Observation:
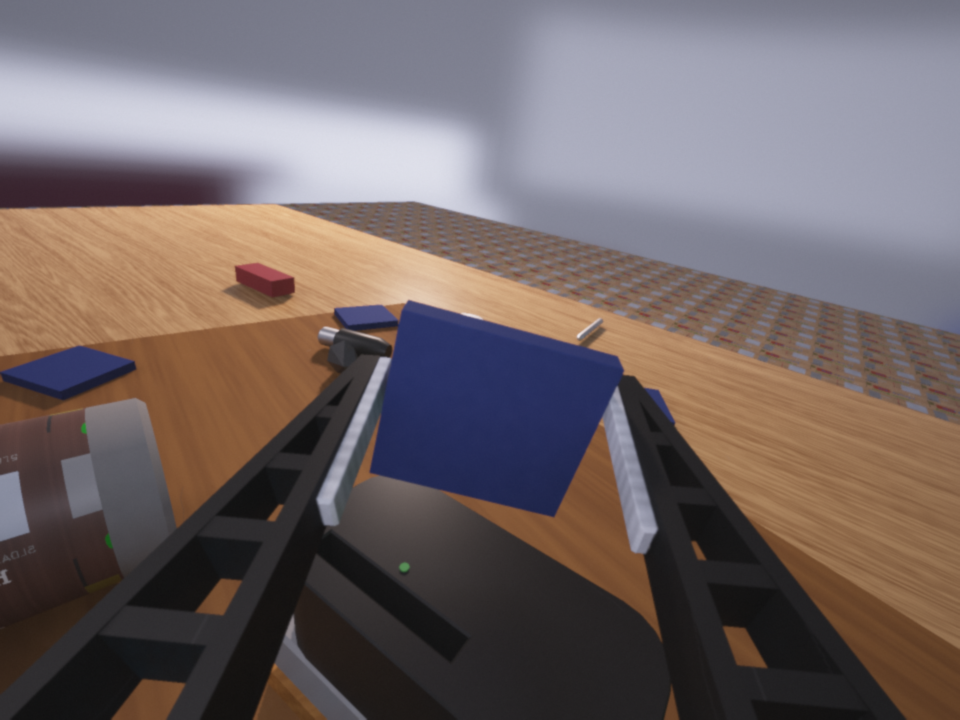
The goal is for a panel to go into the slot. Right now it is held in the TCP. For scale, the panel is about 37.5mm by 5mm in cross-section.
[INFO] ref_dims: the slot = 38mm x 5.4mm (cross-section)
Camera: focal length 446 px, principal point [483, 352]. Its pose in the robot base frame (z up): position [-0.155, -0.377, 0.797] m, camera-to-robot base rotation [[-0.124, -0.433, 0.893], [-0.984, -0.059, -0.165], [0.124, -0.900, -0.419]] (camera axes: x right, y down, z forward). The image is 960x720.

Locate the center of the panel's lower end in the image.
[464, 487]
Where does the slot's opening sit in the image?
[383, 588]
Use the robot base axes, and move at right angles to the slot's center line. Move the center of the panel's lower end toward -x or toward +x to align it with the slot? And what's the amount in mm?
7.5 mm -x
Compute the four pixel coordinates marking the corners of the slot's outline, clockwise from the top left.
[310, 546], [331, 531], [468, 636], [451, 661]
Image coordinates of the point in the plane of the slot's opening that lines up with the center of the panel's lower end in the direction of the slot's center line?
[454, 555]
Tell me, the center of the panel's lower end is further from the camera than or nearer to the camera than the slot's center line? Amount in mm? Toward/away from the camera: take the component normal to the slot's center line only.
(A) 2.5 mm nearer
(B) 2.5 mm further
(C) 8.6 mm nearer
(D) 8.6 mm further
D
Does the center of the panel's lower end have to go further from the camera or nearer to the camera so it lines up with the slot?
nearer
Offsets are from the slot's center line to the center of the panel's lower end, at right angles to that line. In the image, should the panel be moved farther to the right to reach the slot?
No
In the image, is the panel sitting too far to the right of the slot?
Yes
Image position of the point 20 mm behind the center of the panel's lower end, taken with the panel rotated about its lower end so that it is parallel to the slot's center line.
[475, 402]
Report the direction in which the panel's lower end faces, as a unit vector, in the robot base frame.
[0.06, 0.13, -0.99]
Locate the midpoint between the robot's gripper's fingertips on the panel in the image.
[495, 376]
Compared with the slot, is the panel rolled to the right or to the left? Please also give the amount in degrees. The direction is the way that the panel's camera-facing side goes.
31° right
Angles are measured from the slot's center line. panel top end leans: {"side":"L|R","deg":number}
{"side":"R","deg":8}
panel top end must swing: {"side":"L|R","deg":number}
{"side":"L","deg":8}
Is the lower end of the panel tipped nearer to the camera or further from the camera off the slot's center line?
further
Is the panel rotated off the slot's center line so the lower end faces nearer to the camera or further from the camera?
further
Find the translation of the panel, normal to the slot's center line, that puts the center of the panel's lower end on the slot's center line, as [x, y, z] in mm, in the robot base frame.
[-7.5, 14.7, 0.0]
